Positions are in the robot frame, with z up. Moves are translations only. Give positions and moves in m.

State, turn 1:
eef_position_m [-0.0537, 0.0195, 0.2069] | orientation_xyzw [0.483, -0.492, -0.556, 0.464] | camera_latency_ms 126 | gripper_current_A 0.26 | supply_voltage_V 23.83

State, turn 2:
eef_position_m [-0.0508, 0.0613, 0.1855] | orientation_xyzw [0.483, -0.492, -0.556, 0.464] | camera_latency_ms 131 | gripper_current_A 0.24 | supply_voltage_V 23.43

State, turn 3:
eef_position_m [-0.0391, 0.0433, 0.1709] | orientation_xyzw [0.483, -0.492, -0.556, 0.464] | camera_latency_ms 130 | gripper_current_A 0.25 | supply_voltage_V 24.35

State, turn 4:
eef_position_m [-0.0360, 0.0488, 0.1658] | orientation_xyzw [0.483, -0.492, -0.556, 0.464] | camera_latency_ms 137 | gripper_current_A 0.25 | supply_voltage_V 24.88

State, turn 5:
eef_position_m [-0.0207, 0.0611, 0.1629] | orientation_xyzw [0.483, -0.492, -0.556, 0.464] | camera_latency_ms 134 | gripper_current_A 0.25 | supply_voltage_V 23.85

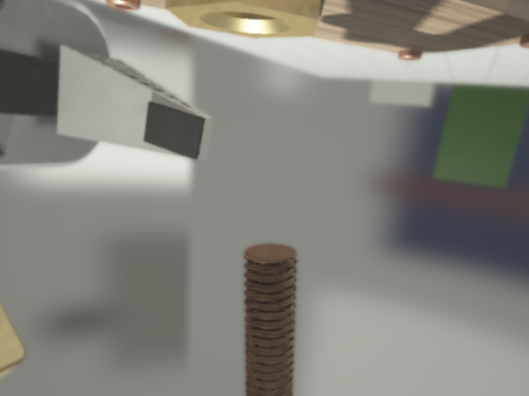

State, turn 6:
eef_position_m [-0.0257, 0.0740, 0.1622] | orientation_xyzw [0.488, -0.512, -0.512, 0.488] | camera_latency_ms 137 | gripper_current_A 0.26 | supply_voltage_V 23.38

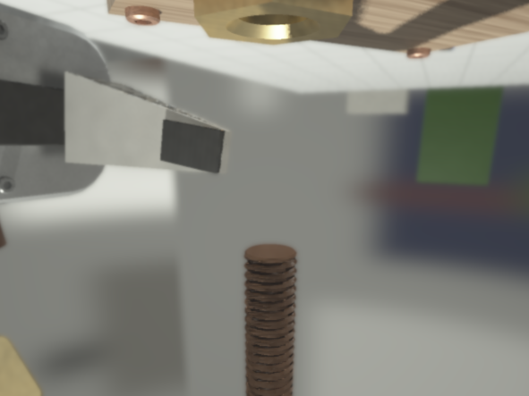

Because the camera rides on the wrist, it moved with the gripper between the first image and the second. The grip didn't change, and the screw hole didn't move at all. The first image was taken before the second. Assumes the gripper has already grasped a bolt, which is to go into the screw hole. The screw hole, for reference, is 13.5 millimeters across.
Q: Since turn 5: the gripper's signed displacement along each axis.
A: [-0.0050, 0.0129, -0.0007]

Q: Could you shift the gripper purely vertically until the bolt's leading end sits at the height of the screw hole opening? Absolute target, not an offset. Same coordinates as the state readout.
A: [-0.0257, 0.0740, 0.1190]
